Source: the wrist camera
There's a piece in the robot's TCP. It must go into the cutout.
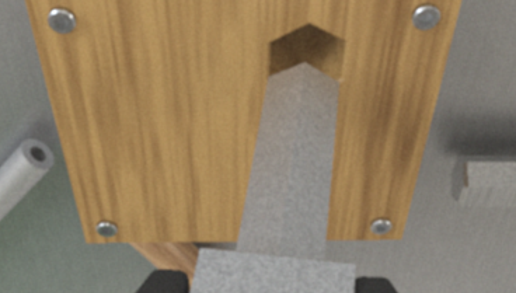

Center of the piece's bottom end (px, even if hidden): (302, 93)
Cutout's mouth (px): (306, 62)
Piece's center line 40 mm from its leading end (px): (278, 276)
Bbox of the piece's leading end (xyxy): [273, 65, 333, 118]
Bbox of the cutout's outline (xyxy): [269, 27, 345, 94]
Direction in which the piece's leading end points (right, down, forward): [0.14, -0.76, 0.63]
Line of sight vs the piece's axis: 37.7°
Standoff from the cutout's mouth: 7.9 mm
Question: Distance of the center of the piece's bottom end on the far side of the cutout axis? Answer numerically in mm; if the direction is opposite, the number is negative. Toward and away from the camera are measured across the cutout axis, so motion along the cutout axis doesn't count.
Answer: 0.3
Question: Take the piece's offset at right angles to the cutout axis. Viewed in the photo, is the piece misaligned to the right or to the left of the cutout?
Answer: Left
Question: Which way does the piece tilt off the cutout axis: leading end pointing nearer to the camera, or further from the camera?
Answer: Further
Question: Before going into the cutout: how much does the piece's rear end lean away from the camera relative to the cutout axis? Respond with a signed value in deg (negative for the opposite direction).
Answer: -1.9
